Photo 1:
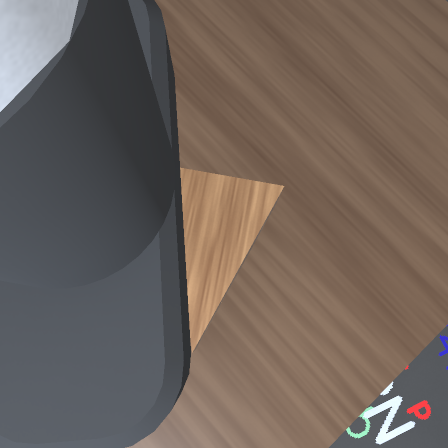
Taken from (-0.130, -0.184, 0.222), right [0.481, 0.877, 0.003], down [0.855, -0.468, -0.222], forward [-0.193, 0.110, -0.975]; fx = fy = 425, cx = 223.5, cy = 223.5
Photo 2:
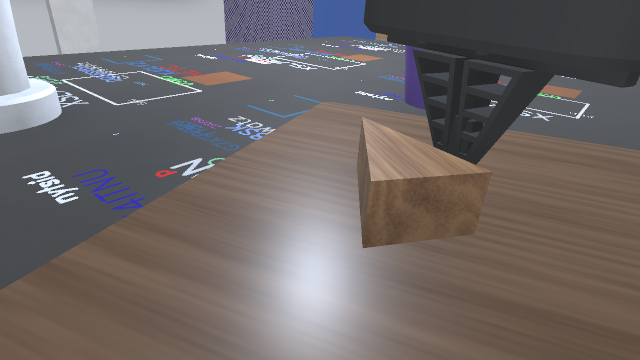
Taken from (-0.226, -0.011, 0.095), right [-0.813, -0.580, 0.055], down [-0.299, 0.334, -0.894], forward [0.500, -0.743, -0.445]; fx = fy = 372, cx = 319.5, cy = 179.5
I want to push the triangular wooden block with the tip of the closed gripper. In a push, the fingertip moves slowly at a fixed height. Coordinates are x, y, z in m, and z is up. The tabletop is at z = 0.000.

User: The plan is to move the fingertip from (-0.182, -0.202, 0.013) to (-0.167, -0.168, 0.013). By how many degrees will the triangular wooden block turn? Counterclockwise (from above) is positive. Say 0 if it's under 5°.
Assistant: 0
